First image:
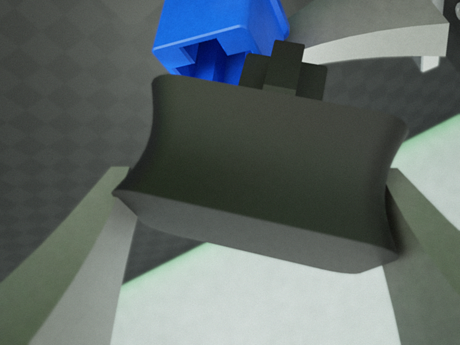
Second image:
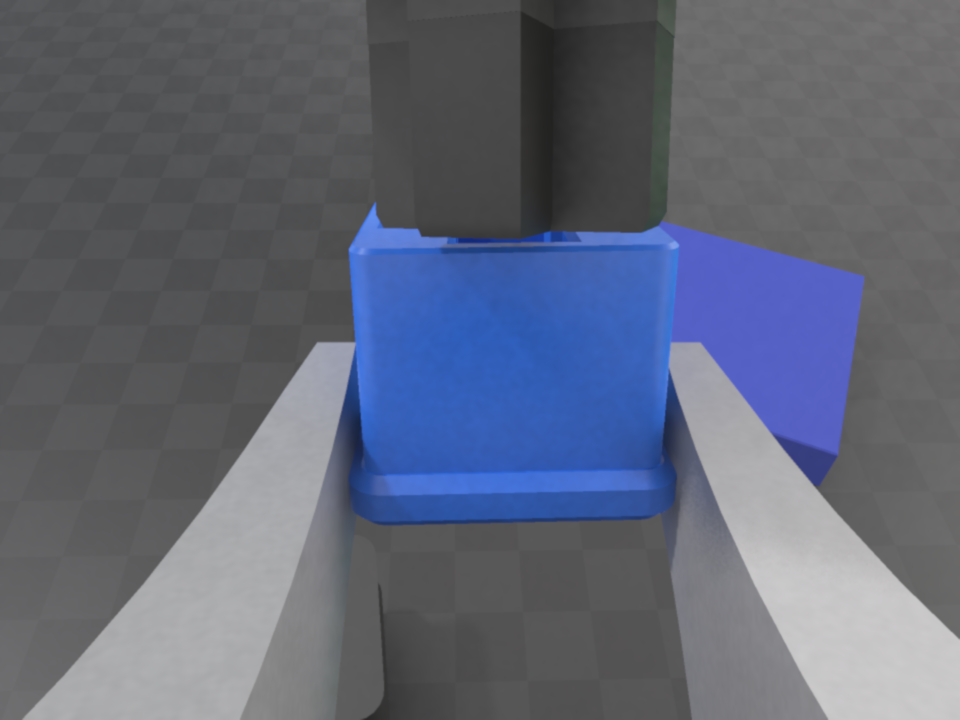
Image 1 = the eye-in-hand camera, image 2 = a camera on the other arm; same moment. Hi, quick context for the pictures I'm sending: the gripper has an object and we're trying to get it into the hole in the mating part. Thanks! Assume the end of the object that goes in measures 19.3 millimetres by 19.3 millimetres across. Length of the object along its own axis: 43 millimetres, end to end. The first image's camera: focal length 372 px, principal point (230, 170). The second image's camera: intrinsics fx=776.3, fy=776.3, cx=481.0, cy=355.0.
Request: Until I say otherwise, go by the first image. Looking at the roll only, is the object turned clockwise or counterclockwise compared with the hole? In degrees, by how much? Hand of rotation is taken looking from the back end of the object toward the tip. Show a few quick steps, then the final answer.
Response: Across its tip, its midline runs from (248, 61) to (323, 74)
Matched to the hole, that would run from (251, 70) to (323, 64)
So it's rolled about 23° clockwise
Answer: Clockwise, 23°
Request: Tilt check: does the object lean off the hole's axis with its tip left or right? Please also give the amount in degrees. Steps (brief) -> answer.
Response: Tip at (285, 67)
30 mm back along its center line: (260, 181)
If it were straight, that would be at (278, 181)
The difference has a component of 17.2 px left
At about 4.71 px/mm, that's 17.2 / 4.71 = 3.7 mm
Its back end leans asin(3.7 / 30) = 7° that way, so its tip points right
Answer: Right, 7°
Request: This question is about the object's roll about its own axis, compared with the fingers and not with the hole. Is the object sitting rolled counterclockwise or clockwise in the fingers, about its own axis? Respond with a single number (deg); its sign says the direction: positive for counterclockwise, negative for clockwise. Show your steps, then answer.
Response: Across its tip, its midline runs from (248, 61) to (323, 74)
Square in the fingers, that would run from (248, 60) to (323, 74)
So it's rolled about 1° counterclockwise
Answer: 1
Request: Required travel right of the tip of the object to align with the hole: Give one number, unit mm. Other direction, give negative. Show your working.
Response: Tip at (285, 67), hole at (218, 73)
Gap along the axis ≈ 2.7 mm
Pushed straight in, it lands at (286, 58)
Its miss has a component of 65.3 px right
Scale that way ≈ 3.9 px/mm
Offset = 65.3 / 3.9 = 16.7 mm
Answer: -16.7
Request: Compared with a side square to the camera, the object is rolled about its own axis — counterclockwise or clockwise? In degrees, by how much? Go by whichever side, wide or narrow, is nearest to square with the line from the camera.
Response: Counterclockwise, 2°
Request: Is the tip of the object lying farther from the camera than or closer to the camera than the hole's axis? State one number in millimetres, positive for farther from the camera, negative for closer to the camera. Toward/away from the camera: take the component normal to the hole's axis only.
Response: -8.1
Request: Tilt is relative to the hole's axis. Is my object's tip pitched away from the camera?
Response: No.
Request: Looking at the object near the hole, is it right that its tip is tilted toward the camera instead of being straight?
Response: Yes
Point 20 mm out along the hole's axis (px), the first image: (208, 138)
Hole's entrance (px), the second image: (506, 214)
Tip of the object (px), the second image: (520, 227)
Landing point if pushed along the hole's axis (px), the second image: (519, 264)
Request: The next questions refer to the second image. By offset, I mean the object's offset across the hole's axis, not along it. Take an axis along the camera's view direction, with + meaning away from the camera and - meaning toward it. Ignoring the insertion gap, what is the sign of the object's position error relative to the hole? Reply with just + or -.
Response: -
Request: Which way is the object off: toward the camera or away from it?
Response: Toward the camera, 18.6 mm.
